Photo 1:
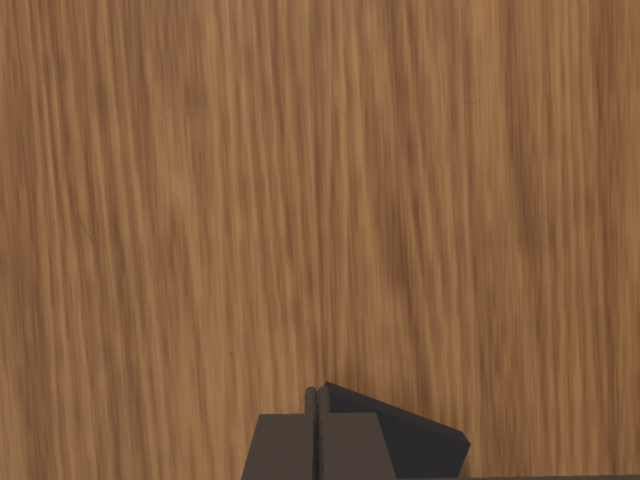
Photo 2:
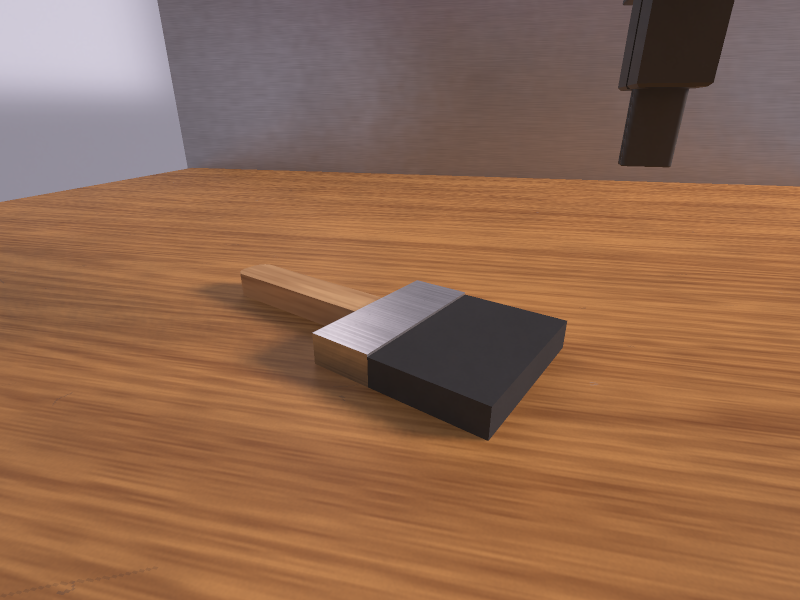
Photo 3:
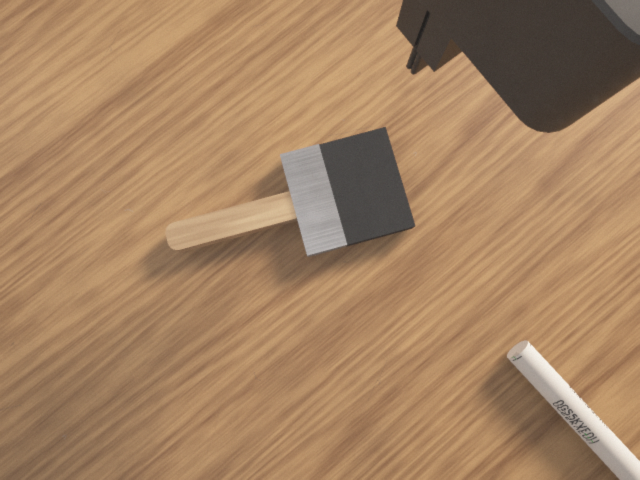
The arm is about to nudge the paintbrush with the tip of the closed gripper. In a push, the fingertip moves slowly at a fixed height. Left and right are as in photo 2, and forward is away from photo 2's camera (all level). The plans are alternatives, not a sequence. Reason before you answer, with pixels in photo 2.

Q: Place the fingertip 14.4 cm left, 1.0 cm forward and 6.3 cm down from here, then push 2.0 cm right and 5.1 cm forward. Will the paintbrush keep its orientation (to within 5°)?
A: Center of mass: [394, 324]
Path: [251, 319] to [320, 277]
Looking along the push, its line passes 5.6 cm left of the center of mass.
Pushing on the left turns it clockwise.
Answer: No.

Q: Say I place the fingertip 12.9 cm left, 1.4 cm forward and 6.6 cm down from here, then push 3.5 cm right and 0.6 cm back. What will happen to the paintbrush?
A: Center of mass: [394, 324]
Path: [289, 321] to [371, 328]
Looking along the push, its line passes 0.1 cm right of the center of mass.
That leaves almost no lever to turn it.
Answer: It slides along with almost no turn.
